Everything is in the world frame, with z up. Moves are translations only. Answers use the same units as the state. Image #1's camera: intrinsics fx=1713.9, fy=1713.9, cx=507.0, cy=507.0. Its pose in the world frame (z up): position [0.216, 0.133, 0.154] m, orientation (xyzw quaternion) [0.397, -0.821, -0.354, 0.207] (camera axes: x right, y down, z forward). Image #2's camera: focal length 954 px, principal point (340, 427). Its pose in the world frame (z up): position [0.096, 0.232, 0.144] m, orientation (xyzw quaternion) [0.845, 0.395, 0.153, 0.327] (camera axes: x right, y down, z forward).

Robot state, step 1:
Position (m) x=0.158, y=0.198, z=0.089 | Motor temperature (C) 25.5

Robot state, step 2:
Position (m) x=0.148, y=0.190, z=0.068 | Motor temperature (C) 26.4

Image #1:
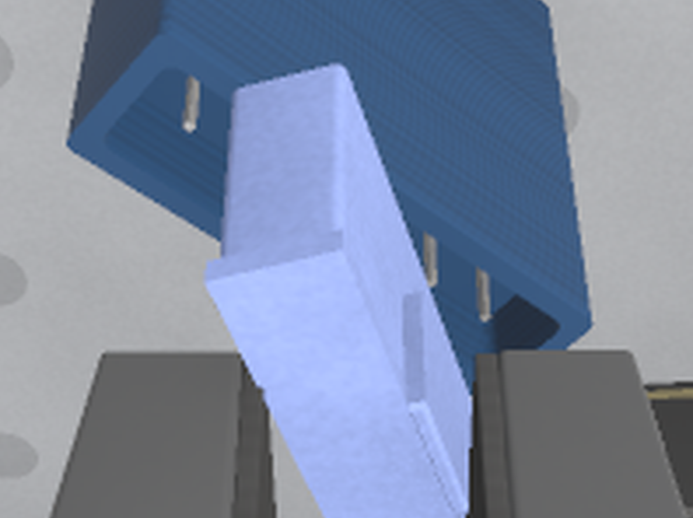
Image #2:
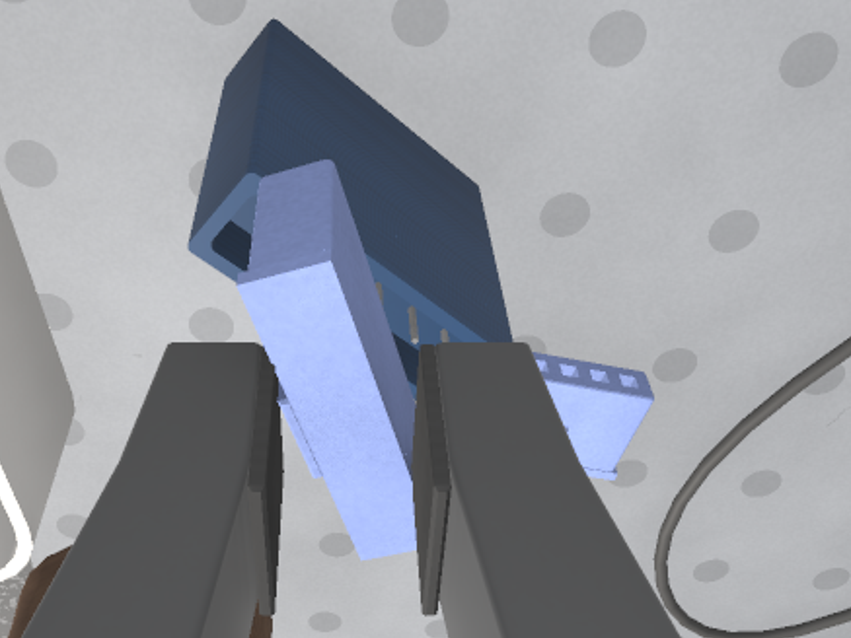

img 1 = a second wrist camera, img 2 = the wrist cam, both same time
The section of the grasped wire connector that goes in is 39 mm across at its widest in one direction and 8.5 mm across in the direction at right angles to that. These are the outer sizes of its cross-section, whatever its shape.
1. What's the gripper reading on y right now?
0.190 m

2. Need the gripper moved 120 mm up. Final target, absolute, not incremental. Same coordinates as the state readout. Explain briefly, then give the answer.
Now at x=0.148, y=0.190, z=0.068
Move by x=0.000, y=0.000, z=0.120
x: 0.148 + 0.000 = 0.148
y: 0.190 + 0.000 = 0.190
z: 0.068 + 0.120 = 0.188
Final answer: x=0.148, y=0.190, z=0.188

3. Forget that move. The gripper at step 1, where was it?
x=0.158, y=0.198, z=0.089
